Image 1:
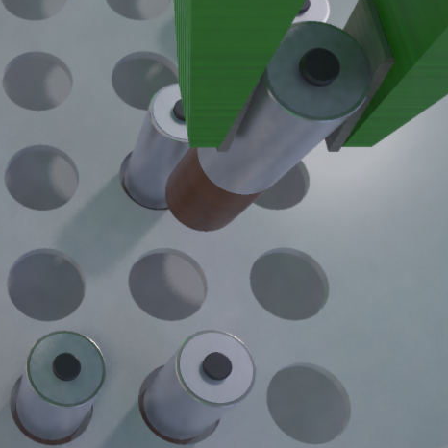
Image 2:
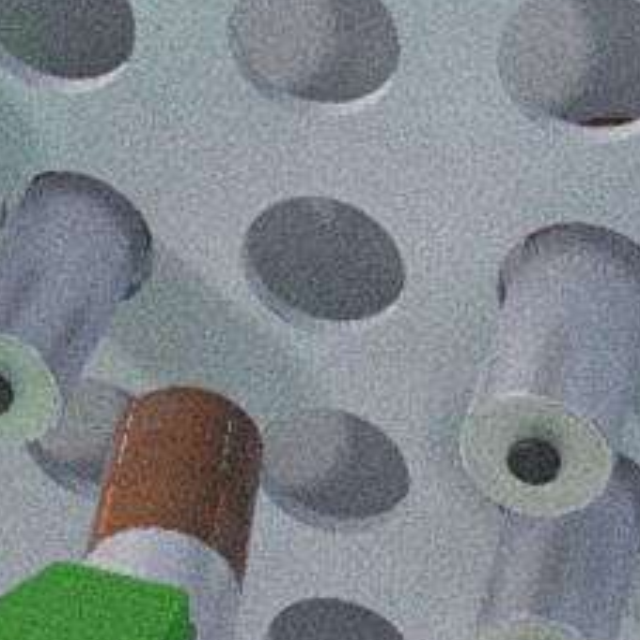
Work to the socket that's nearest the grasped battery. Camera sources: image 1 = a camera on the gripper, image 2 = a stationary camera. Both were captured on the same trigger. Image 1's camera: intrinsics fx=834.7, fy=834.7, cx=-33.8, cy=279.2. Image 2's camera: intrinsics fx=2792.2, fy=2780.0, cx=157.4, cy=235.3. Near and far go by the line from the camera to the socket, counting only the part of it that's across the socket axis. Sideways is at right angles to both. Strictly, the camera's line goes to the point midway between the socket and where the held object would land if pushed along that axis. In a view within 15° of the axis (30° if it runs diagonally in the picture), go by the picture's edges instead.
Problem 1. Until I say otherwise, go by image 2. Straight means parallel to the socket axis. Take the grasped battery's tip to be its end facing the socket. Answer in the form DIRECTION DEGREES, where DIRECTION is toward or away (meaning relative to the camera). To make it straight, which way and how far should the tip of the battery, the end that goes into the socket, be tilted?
toward 4.2
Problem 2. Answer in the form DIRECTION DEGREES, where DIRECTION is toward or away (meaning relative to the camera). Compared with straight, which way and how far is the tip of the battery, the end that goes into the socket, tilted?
away 4.2
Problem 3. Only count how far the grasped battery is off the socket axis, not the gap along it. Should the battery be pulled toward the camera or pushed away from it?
pulled
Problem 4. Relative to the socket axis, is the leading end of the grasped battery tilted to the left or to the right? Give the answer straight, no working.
Left
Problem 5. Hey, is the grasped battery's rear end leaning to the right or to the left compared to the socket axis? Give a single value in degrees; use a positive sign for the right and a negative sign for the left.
8.3
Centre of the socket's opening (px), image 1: [167, 283]
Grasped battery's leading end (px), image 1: [202, 195]
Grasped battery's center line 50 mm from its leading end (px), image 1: [317, 69]
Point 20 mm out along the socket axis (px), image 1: [190, 245]
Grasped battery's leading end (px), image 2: [188, 444]
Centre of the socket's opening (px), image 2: [322, 267]
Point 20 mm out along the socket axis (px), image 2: [273, 381]
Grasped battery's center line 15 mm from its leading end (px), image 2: [168, 546]
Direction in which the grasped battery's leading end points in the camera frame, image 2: [0.13, -0.54, 0.83]
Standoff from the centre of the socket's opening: 31.2 mm
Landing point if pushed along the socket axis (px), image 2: [272, 262]
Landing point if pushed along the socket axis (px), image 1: [165, 261]
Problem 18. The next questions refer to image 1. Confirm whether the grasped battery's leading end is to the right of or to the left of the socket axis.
Left
